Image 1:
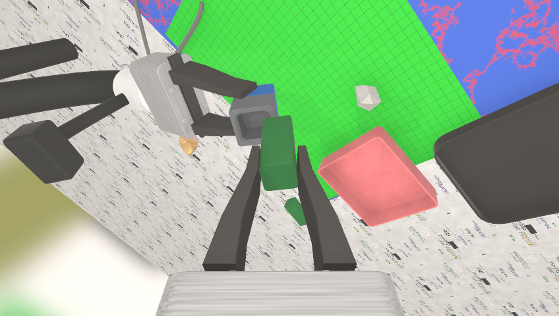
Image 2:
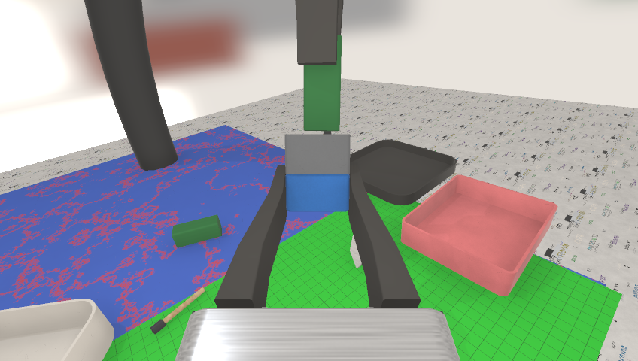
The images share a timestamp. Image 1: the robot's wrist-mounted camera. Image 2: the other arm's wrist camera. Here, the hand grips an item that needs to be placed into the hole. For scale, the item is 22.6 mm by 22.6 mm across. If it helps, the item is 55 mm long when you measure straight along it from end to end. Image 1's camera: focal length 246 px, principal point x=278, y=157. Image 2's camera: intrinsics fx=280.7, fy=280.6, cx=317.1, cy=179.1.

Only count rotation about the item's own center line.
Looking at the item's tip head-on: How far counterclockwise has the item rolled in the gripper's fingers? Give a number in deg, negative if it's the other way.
-9
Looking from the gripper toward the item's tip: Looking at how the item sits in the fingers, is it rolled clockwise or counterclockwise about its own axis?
Counterclockwise
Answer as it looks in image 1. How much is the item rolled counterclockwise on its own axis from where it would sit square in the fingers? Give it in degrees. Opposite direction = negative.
+9
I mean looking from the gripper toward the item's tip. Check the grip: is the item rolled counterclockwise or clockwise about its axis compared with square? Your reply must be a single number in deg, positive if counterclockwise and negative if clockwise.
+9
